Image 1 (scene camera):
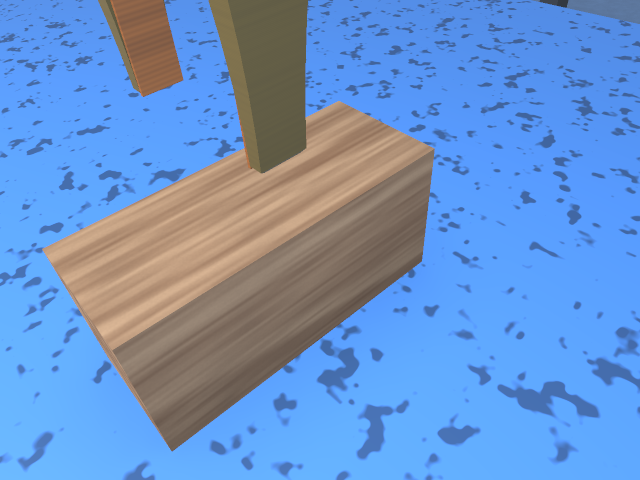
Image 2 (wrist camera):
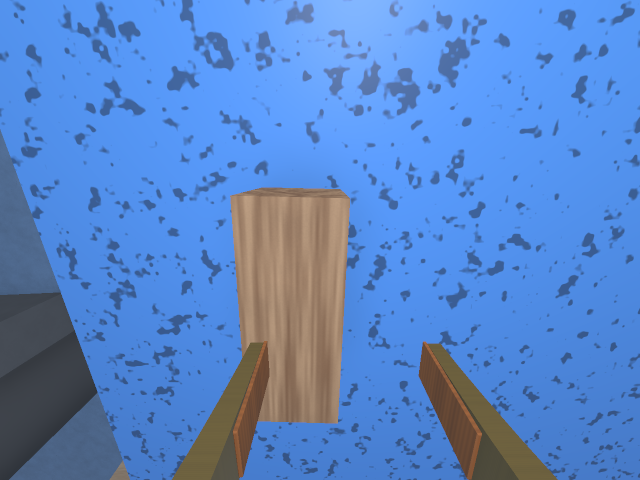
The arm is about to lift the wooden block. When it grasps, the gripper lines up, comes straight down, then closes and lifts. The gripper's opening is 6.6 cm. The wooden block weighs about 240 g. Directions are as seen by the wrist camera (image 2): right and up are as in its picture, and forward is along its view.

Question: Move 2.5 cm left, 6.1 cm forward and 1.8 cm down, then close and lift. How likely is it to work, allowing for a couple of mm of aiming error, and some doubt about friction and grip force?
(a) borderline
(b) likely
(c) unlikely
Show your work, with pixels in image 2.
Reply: Open fingertips: [251, 340] and [347, 341]
Their height above the table: 2.4 cm
Way in: clear.
The fingers overlap it by 3.6 cm from their tips.
Width at the pads: 5.1 cm
Once gripped, the pads press on it head-on.
Weight: about 240 g
Center of mass: [297, 296], 3.8 cm horizontally from the middle of where it's gripped
The pads can hold that.
Answer: b

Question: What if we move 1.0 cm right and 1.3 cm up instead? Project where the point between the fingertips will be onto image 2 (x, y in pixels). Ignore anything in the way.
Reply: [368, 327]

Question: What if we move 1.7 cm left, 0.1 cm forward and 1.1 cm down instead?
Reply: [305, 381]

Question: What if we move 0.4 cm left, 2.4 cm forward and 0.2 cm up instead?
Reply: [332, 332]

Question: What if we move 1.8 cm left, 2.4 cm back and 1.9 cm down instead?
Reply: [298, 451]

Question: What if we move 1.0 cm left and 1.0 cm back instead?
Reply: [321, 370]

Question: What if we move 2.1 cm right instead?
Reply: [391, 358]
